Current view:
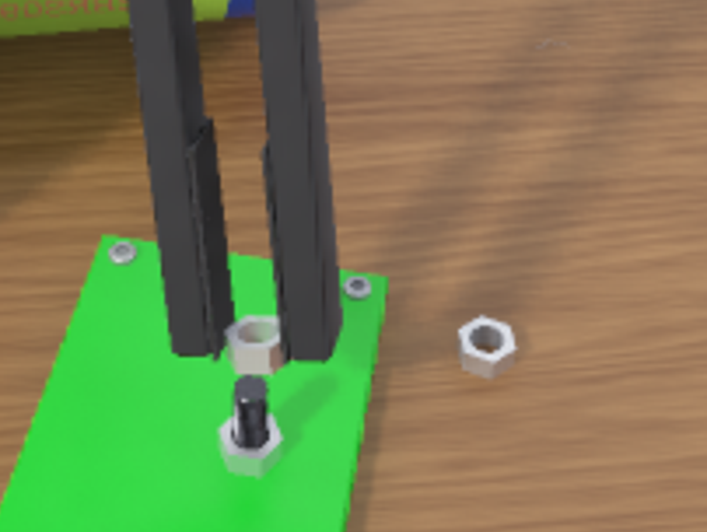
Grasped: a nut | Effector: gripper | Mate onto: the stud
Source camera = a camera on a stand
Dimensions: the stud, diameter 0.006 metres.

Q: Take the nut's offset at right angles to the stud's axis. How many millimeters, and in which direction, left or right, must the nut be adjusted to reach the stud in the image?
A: 1 mm, left
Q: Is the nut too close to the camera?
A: Yes.
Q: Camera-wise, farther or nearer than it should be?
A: Nearer
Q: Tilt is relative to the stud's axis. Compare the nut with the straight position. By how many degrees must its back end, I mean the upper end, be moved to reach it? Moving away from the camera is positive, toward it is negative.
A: -16.9°
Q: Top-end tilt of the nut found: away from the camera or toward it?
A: The top end is tilted 16.9° away from the camera.
